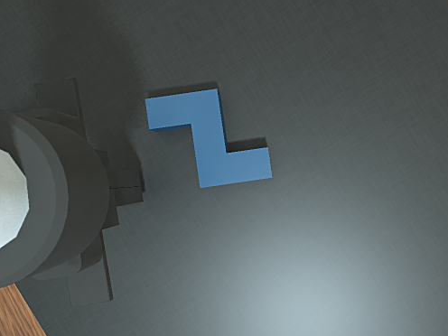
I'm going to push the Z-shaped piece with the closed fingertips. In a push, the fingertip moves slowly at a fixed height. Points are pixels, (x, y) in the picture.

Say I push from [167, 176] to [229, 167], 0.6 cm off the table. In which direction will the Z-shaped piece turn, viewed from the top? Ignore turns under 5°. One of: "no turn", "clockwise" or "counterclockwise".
counterclockwise
